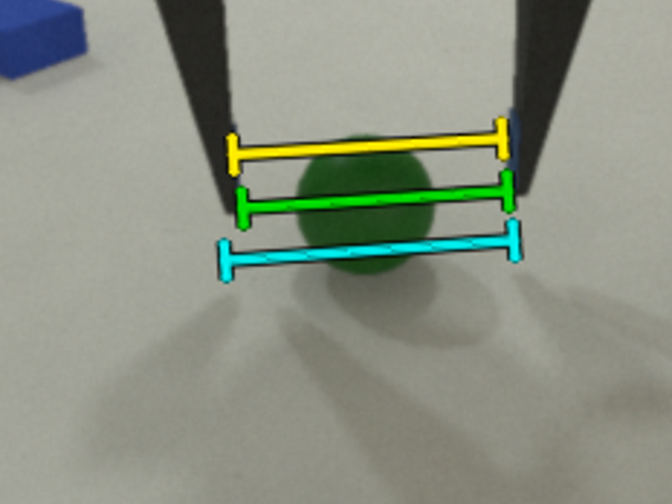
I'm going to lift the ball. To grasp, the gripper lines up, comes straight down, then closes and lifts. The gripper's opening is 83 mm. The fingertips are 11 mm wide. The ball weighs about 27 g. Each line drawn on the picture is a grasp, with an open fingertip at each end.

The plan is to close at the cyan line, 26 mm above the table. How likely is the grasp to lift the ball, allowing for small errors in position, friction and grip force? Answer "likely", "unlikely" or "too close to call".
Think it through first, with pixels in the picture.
Open fingertips: (225, 260) and (513, 240)
Way in: clear.
Between the pads: nothing. They close 8 mm to the side of it.
Answer: unlikely
